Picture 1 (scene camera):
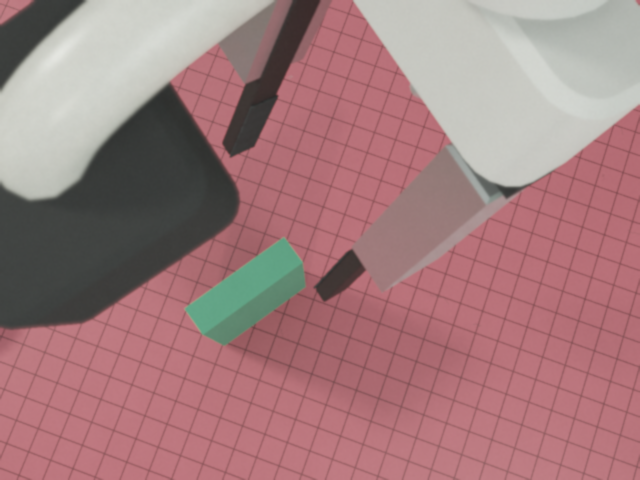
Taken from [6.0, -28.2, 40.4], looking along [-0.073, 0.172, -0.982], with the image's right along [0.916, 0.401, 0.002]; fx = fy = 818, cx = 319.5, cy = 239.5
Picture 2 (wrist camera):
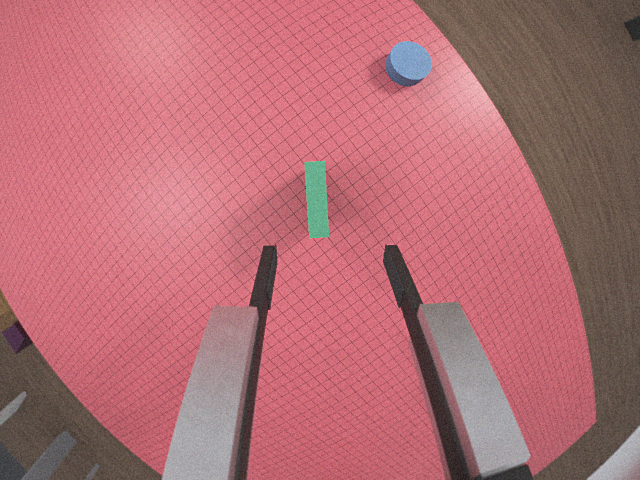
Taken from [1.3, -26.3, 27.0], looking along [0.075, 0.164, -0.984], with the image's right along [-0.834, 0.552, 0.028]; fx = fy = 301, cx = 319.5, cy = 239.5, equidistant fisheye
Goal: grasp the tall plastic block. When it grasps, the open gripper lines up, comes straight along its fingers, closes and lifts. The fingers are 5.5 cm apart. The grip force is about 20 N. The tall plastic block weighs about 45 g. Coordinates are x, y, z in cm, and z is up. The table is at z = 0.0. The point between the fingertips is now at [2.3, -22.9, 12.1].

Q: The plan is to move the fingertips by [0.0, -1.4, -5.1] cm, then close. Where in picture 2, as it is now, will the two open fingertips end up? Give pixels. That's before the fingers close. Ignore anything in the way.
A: [274, 219] and [356, 219]

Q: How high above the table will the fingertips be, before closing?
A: 7.0 cm

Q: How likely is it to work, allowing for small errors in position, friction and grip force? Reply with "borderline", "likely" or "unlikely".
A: likely

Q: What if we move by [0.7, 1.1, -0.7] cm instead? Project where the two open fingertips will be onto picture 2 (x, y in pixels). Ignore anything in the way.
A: [279, 274] and [380, 273]

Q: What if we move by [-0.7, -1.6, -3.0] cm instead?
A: [276, 213] and [368, 213]

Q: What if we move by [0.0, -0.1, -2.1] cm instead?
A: [279, 243] and [374, 243]

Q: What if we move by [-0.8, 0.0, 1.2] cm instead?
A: [287, 250] and [402, 249]

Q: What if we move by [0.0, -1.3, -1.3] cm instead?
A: [266, 228] and [366, 228]

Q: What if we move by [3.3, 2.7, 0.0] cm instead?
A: [256, 324] and [356, 324]

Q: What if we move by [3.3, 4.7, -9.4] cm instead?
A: [290, 294] and [353, 293]
